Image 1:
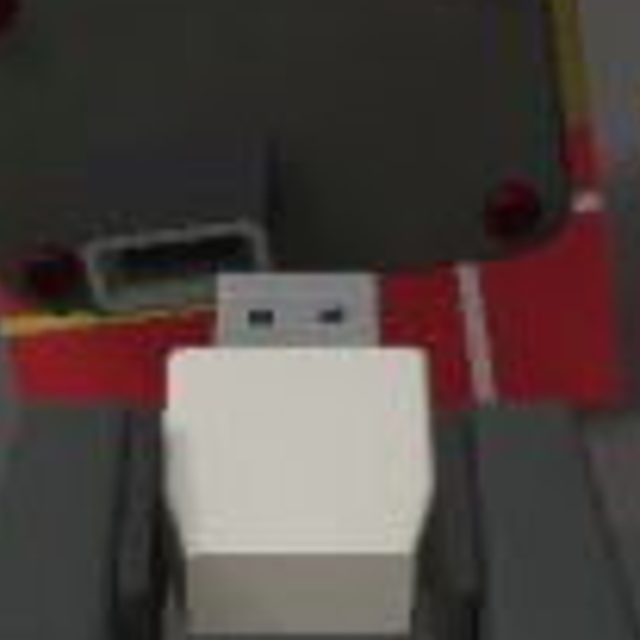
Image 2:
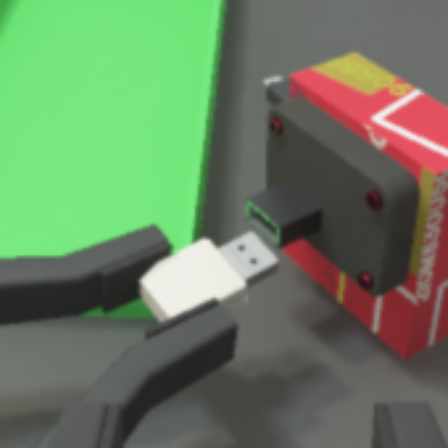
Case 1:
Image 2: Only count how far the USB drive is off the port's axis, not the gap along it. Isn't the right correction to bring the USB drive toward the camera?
No
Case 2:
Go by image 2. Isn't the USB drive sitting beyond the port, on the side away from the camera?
No
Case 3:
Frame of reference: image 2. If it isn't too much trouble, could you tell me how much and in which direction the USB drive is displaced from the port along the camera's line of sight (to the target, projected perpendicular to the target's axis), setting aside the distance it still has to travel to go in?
6.6 mm toward the camera
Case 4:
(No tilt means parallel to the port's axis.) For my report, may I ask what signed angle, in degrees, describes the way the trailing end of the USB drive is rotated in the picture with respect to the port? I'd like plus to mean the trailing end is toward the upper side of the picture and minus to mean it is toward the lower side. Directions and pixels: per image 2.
-3°
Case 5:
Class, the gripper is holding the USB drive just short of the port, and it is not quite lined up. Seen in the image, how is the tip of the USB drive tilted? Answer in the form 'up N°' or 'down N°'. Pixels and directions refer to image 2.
up 3°
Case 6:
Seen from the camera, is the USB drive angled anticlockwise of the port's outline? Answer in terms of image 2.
No
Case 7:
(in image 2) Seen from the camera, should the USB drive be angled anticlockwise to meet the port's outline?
Yes
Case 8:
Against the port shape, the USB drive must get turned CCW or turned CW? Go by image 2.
CCW
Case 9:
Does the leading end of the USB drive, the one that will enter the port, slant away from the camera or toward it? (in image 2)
toward
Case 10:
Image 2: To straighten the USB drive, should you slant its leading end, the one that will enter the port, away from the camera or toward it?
away
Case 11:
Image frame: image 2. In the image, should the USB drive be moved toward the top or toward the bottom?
Top
